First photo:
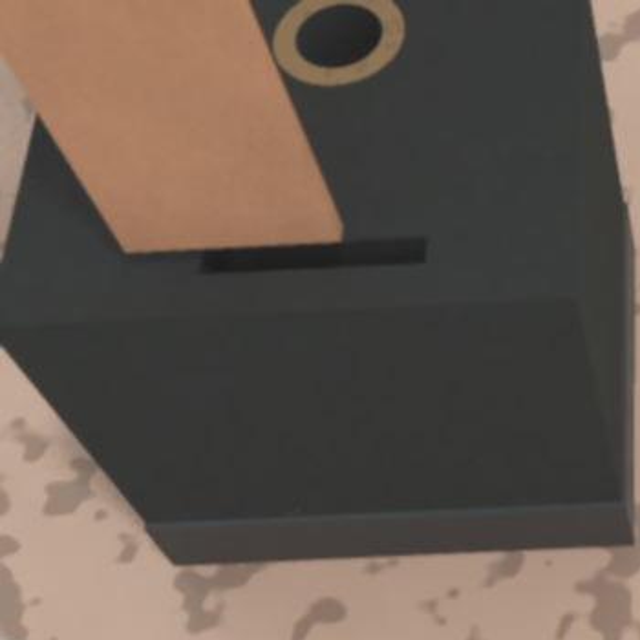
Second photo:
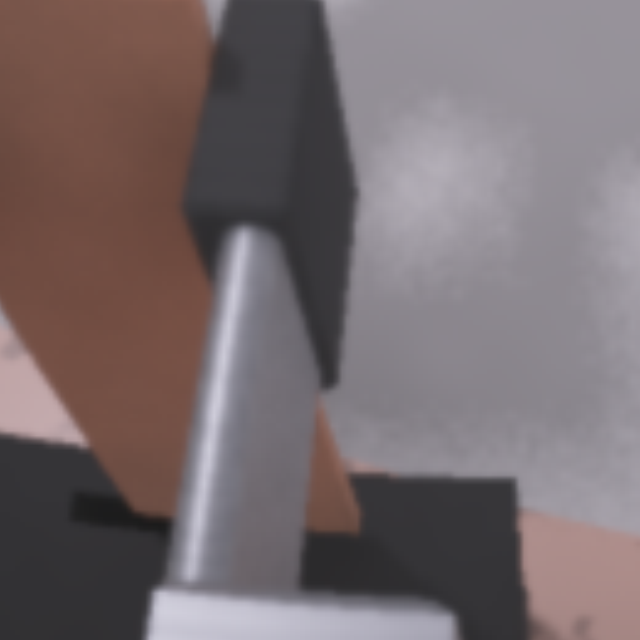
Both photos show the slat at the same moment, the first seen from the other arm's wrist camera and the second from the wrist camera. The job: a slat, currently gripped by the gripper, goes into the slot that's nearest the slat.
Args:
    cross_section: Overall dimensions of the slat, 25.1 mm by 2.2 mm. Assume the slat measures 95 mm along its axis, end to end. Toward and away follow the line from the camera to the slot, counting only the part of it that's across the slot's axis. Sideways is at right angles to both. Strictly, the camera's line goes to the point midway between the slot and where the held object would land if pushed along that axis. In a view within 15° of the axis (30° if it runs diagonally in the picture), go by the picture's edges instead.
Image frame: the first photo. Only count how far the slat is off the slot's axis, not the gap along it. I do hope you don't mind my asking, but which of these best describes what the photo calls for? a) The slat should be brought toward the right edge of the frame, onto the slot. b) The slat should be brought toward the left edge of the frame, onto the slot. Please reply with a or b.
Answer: a
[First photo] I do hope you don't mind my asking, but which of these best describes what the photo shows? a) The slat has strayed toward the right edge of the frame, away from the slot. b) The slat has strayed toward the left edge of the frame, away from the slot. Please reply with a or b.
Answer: b
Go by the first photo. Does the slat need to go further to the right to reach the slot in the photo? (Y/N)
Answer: Y
